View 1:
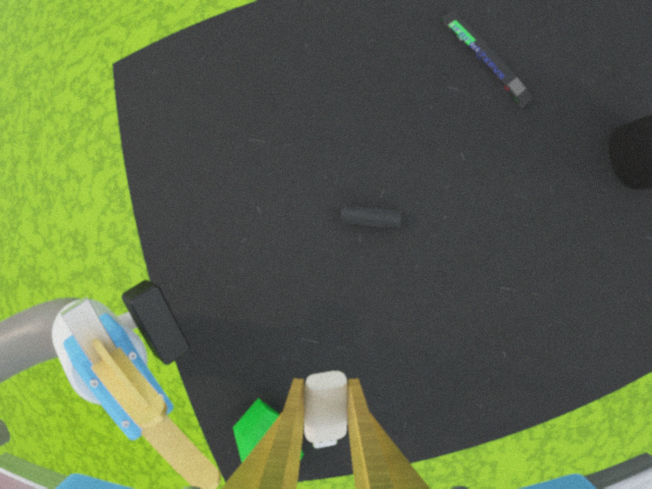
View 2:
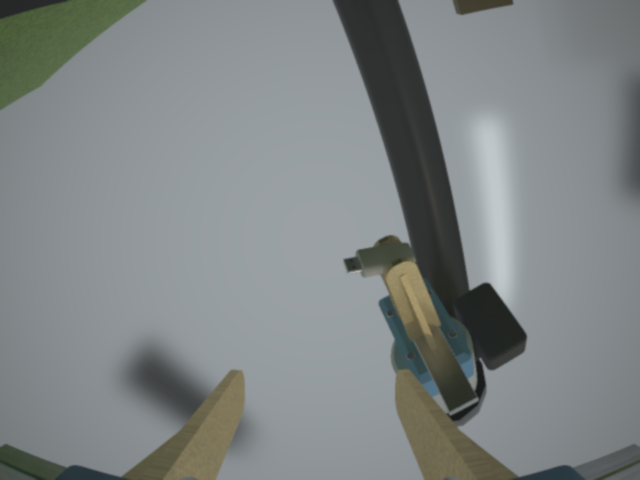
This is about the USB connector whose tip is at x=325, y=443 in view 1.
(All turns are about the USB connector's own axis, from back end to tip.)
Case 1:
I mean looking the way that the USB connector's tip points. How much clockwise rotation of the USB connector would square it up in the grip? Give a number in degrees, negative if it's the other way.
14
